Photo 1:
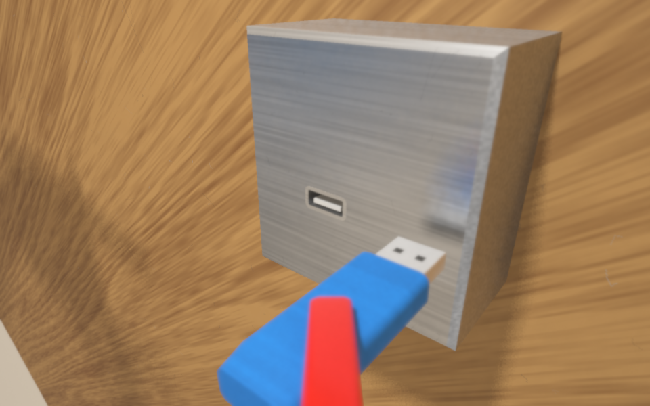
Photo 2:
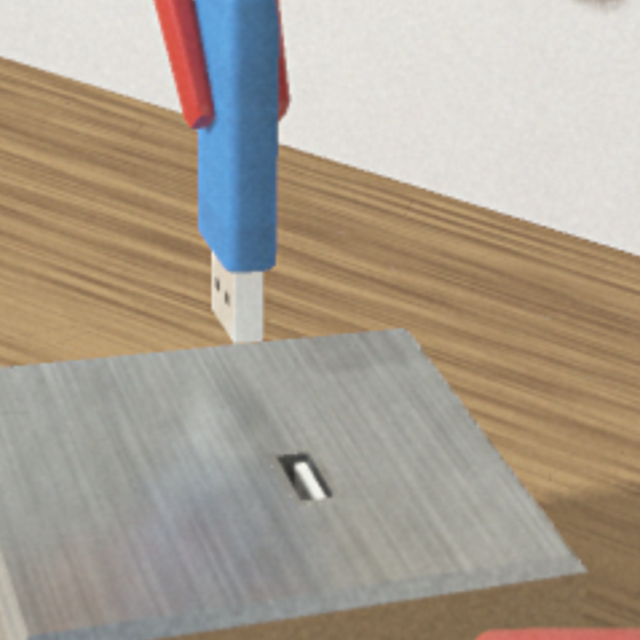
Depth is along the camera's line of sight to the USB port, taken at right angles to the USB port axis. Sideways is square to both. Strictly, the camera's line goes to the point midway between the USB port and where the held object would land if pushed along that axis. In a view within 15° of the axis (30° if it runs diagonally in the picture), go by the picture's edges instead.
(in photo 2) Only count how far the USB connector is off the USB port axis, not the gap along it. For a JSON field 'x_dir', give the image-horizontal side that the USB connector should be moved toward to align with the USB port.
right

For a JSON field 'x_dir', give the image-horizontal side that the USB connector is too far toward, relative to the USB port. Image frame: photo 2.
left

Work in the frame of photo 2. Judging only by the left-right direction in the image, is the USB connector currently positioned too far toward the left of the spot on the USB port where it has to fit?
Yes

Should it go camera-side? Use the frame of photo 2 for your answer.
Yes.

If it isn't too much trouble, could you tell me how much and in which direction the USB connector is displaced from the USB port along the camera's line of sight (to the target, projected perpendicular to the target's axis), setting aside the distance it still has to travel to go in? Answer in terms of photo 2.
31.7 mm away from the camera

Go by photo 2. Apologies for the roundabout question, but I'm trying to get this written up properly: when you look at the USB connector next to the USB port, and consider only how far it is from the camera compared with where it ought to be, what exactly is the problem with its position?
It's too far from the camera
